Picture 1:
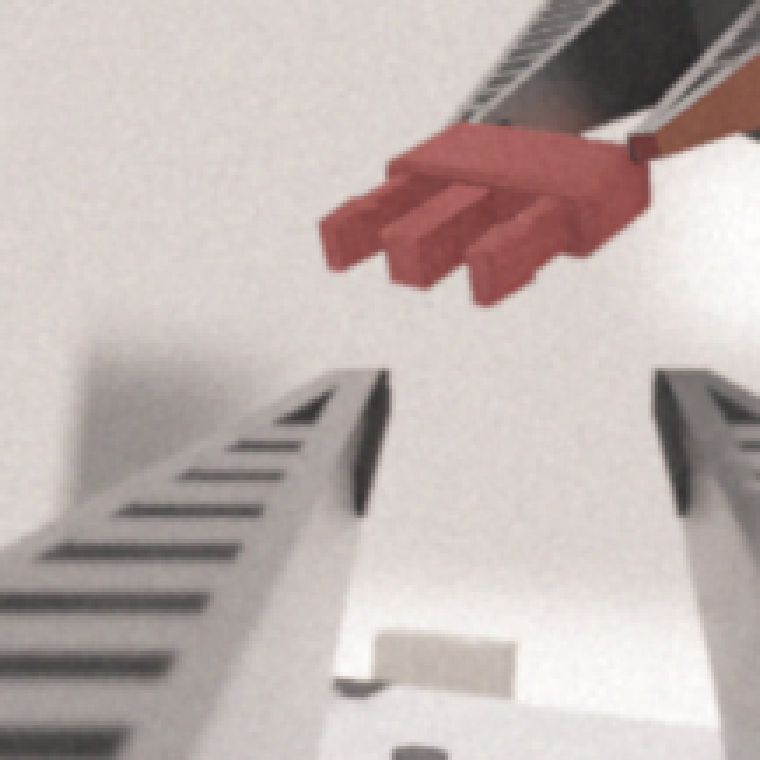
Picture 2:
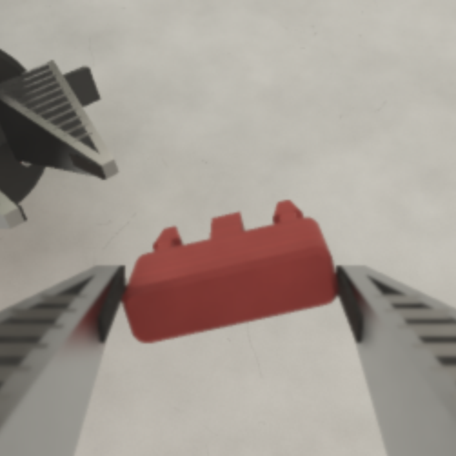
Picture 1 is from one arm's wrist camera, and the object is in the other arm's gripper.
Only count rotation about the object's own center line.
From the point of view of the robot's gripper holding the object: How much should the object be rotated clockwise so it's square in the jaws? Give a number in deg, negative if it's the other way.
14
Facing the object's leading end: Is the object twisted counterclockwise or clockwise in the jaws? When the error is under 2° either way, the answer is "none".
Clockwise
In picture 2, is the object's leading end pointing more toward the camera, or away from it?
Away
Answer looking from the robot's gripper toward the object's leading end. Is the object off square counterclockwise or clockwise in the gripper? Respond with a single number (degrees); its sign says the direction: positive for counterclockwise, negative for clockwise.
14
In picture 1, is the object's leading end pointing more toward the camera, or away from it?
Toward
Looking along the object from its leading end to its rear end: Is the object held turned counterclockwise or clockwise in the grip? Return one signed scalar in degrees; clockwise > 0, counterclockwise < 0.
14
